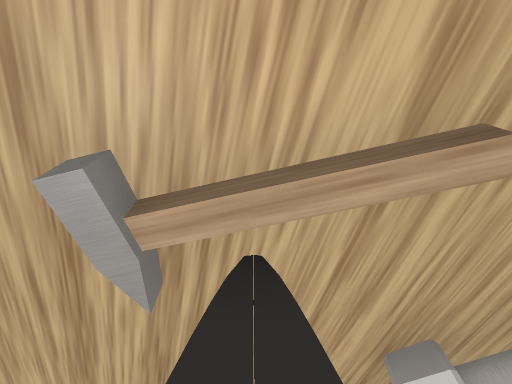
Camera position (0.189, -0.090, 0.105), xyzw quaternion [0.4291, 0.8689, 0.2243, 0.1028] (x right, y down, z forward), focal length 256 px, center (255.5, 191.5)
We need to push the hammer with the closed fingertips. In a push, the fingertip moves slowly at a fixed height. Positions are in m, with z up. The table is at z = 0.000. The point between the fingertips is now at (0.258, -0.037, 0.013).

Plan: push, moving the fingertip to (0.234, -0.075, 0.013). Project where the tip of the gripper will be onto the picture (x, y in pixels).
(211, 180)

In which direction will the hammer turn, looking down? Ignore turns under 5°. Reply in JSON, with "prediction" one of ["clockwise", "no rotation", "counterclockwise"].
{"prediction": "counterclockwise"}
